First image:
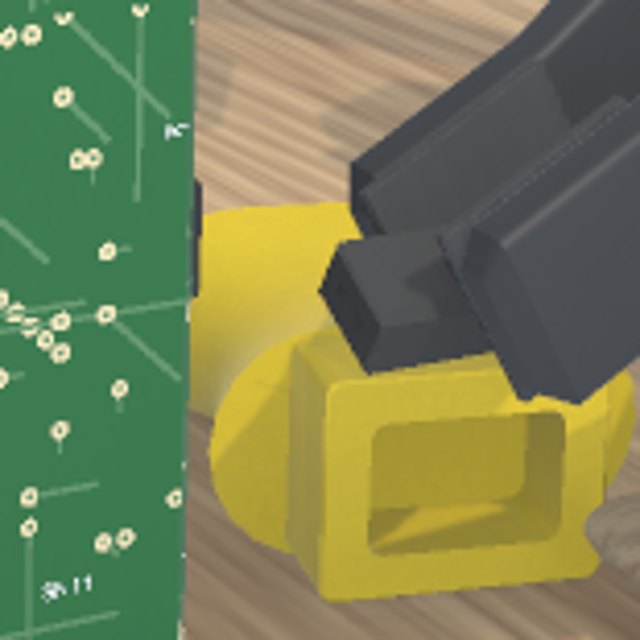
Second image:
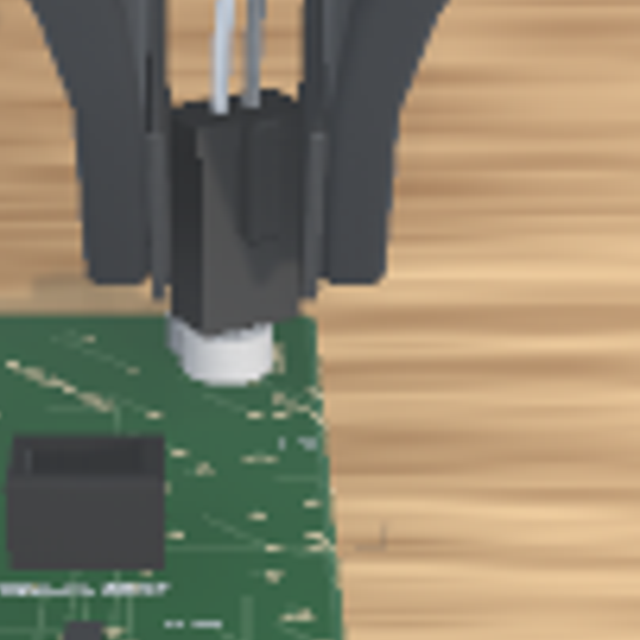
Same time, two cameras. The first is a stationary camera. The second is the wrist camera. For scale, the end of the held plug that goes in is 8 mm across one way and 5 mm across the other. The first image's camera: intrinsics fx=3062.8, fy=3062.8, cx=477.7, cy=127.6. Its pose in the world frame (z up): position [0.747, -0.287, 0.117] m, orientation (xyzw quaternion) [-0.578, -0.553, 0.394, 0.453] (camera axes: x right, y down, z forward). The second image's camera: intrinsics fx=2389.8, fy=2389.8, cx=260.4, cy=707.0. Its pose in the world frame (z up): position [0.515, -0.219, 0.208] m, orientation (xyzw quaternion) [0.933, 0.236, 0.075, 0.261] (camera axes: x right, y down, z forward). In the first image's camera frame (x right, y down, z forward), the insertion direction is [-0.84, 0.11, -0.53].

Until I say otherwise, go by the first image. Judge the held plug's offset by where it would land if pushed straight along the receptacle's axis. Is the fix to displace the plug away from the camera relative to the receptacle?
Yes
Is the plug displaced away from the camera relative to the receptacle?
No
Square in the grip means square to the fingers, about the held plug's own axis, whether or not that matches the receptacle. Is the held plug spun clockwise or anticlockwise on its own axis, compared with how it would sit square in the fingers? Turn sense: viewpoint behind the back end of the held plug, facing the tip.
anticlockwise
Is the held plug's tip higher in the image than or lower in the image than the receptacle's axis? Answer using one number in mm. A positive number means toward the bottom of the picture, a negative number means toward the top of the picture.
8.4
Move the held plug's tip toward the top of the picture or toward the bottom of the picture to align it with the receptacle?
up
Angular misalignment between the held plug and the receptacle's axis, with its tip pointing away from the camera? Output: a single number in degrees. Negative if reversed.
0
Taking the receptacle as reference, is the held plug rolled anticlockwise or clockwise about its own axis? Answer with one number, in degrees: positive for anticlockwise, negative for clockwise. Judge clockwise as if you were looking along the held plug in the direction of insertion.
30
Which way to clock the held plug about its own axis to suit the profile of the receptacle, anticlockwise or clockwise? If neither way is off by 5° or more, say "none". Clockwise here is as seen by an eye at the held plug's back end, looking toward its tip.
clockwise
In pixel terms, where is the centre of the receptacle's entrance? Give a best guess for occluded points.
(166, 215)
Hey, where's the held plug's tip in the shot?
(349, 309)
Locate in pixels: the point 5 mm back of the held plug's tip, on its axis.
(411, 298)
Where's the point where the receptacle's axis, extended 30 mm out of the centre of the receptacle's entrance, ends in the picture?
(523, 163)
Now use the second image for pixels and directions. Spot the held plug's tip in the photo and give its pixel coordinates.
(235, 318)
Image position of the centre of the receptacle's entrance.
(86, 455)
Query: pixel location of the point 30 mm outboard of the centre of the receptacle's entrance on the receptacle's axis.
(72, 42)
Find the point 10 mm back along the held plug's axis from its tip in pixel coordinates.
(235, 185)
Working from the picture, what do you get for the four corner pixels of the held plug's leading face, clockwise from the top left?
(169, 317), (264, 297), (300, 319), (204, 341)
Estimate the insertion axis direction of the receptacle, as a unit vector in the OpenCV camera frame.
[-0.01, 0.85, 0.52]
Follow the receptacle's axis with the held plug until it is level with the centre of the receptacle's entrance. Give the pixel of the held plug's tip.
(234, 427)
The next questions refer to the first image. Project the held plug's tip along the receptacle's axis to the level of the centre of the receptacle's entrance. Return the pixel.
(238, 327)
